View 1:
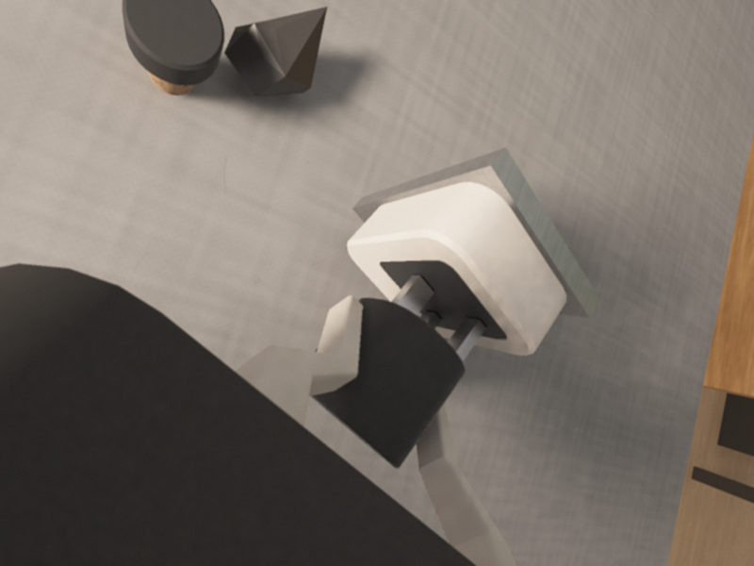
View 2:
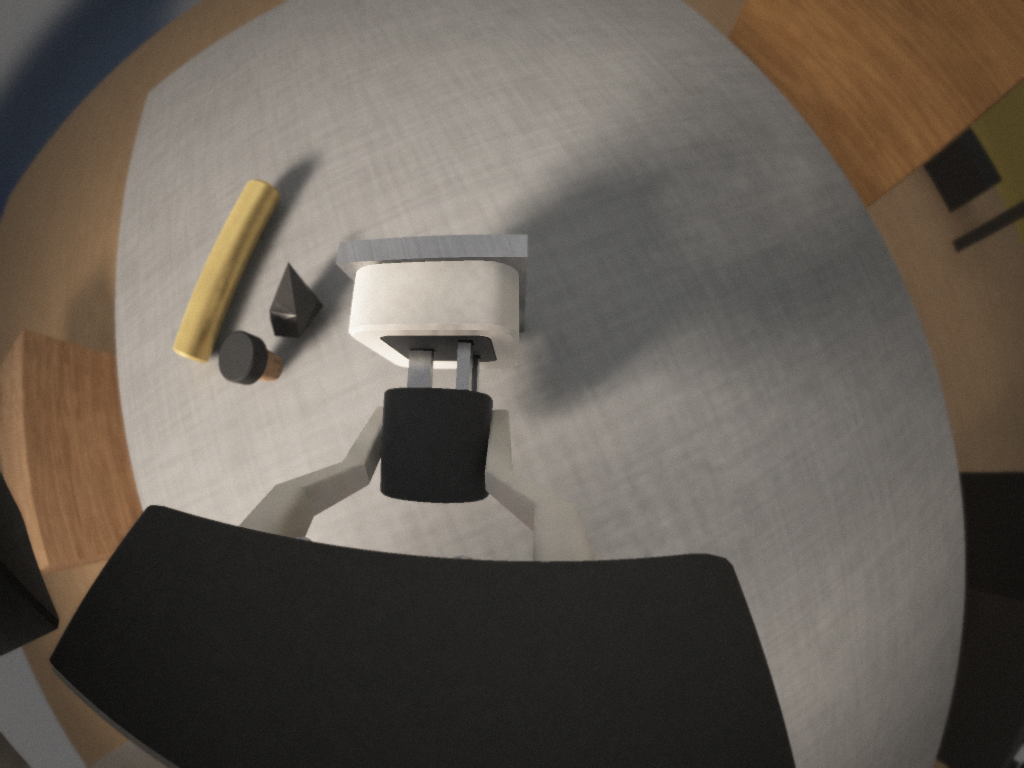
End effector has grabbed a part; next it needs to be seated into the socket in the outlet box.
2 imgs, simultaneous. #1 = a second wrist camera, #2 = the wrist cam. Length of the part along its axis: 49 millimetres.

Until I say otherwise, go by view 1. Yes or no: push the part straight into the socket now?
Yes. It's lined up and straight, so slide it straight in.
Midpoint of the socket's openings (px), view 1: (438, 298)
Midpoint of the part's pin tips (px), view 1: (437, 298)
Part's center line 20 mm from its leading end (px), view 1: (401, 345)
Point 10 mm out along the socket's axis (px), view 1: (420, 321)
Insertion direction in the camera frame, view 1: [0.62, -0.72, 0.31]
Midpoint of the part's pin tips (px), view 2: (442, 350)
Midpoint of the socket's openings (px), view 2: (443, 350)
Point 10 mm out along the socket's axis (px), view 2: (442, 378)
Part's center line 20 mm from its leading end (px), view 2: (439, 408)
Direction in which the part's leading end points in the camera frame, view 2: [0.03, -0.99, 0.15]
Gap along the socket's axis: 0.3 mm
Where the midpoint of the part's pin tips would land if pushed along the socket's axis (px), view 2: (443, 350)
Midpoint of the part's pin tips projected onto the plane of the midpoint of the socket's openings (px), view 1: (437, 298)
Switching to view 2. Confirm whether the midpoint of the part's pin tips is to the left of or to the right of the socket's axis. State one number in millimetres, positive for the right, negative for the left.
-0.2
